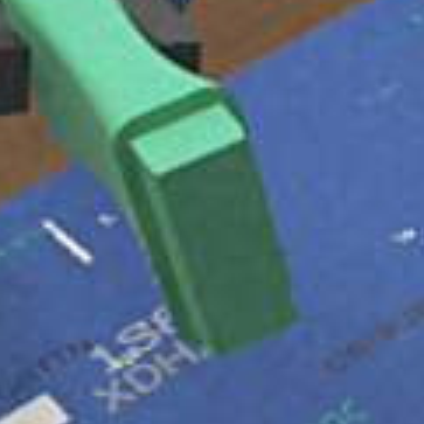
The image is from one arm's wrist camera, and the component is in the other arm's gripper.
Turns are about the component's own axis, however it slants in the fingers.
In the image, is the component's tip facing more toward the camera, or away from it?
toward

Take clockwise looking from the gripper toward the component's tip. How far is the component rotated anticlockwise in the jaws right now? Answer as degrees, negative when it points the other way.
-21.7

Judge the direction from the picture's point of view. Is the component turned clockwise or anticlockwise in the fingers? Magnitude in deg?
21.7° anticlockwise

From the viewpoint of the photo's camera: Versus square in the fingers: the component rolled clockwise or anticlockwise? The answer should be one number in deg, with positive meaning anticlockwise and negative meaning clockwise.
21.7

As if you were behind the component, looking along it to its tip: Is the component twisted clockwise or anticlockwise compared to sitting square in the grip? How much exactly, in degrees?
21.7° clockwise
